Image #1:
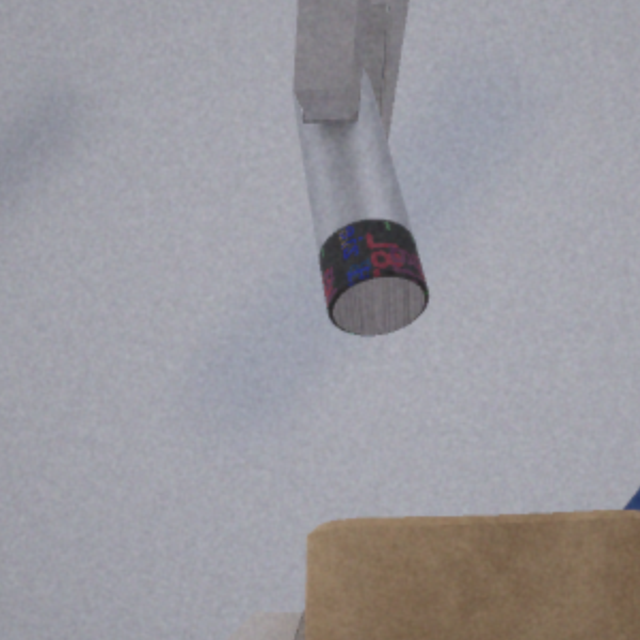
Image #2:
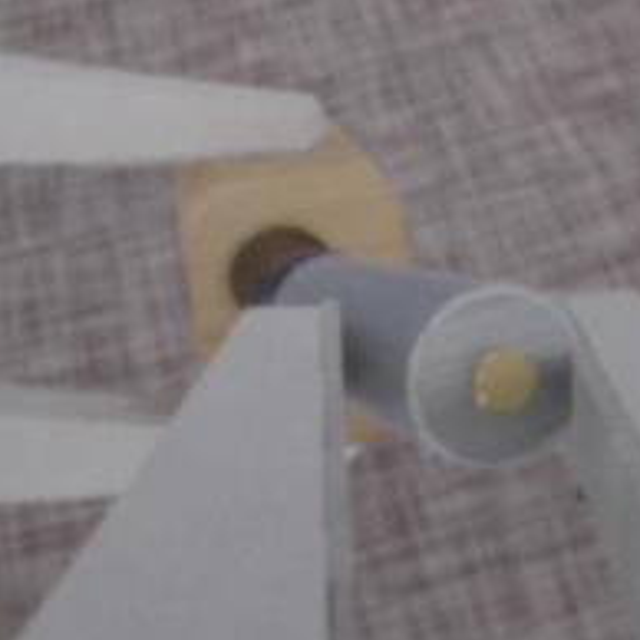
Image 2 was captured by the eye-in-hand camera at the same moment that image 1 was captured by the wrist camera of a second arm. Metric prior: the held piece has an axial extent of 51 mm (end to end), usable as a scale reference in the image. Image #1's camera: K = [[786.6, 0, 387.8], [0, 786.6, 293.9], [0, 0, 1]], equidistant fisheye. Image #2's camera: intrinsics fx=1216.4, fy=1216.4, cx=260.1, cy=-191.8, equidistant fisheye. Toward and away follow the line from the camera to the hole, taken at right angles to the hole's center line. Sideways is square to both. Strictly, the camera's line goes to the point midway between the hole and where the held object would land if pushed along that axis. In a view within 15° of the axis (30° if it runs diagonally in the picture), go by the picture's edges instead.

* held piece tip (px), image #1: x=379, y=307
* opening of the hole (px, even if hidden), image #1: x=430, y=534
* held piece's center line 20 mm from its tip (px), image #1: x=356, y=205
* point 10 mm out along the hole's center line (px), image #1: x=429, y=457
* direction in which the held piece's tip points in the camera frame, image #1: [0.18, 0.78, -0.60]
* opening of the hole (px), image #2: x=284, y=281
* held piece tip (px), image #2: x=309, y=310
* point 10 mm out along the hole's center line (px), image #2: x=292, y=303
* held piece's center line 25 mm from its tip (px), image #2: x=385, y=338
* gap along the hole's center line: 31.4 mm
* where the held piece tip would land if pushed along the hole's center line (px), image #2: x=280, y=238
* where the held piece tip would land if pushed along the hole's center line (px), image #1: x=379, y=535
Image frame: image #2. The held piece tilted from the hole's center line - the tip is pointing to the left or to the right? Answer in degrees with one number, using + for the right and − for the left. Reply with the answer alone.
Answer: -12
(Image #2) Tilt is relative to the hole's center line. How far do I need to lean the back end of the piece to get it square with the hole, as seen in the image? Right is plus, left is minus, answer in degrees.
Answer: -12°
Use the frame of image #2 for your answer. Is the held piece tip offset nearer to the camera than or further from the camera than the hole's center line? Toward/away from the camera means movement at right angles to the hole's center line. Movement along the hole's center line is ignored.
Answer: nearer
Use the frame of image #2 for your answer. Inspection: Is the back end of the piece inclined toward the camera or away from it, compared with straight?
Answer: The back end is inclined 8° toward the camera.
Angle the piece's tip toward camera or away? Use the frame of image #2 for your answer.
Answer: toward
